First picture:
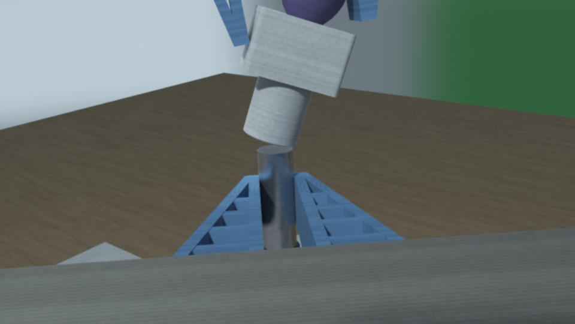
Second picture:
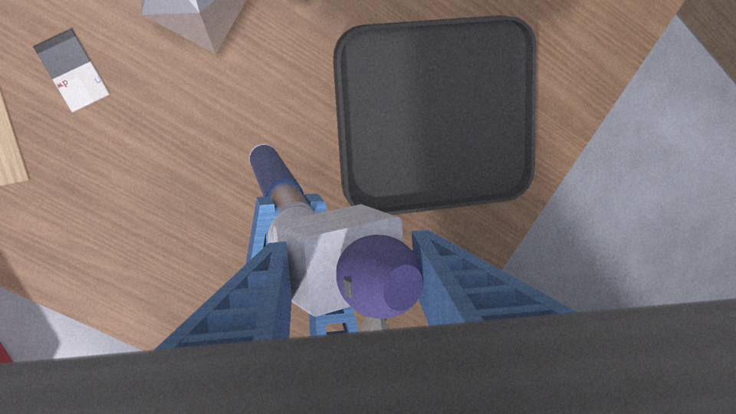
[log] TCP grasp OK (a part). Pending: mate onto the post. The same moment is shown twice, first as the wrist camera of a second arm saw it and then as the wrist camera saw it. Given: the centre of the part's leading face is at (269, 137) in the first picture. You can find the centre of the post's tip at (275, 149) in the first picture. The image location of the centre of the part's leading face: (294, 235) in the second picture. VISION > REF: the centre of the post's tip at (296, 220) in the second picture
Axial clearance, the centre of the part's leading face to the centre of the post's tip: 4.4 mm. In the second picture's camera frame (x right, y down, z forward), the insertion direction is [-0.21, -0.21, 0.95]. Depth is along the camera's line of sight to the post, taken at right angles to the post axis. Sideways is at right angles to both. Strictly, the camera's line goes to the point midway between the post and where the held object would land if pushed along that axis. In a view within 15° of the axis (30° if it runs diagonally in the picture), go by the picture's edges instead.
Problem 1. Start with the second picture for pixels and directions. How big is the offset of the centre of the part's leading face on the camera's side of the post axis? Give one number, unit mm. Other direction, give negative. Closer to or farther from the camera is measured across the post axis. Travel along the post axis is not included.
-2.3
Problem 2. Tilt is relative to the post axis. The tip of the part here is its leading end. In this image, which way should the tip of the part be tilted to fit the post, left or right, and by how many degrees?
Right, 17 degrees
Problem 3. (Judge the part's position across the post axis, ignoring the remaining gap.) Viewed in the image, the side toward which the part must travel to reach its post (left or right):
Right
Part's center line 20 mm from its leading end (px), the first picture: (289, 69)
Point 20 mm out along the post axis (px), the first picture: (271, 81)
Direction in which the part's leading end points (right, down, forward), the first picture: [-0.28, 0.93, 0.25]
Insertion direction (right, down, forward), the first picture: [0.04, 0.96, 0.28]
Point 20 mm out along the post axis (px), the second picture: (306, 238)
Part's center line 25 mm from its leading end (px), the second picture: (338, 256)
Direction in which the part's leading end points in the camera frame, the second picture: [-0.52, -0.18, 0.83]
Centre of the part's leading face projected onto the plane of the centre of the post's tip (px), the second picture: (292, 231)
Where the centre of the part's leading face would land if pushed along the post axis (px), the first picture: (270, 152)
